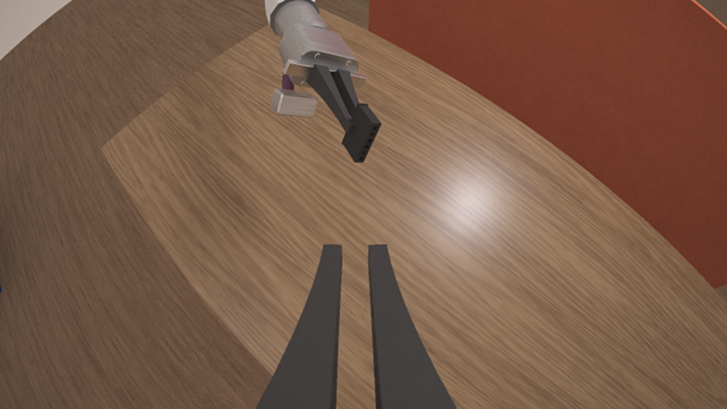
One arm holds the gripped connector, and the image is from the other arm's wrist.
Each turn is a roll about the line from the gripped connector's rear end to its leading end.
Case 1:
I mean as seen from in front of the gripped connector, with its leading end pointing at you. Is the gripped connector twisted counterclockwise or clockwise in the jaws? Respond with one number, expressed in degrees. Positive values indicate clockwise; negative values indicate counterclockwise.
-6
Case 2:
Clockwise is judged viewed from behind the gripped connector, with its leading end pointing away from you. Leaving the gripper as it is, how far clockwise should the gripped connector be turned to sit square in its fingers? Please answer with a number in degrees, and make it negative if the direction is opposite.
-6
